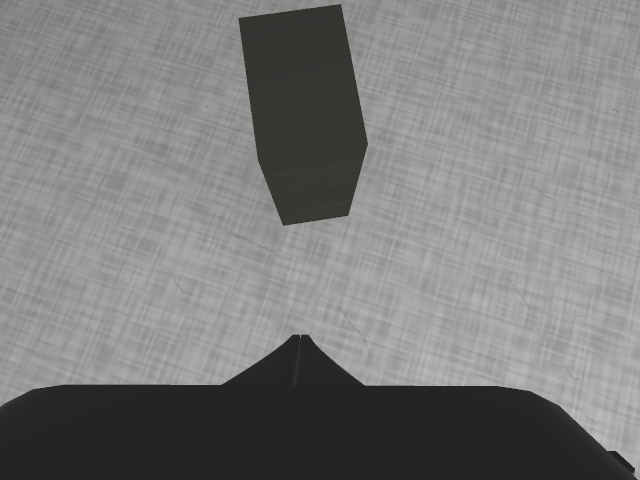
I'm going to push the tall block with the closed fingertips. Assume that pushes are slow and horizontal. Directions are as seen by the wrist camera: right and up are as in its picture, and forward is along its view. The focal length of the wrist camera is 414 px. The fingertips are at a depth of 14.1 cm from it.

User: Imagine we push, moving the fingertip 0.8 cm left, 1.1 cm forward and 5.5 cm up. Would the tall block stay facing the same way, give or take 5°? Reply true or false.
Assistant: false
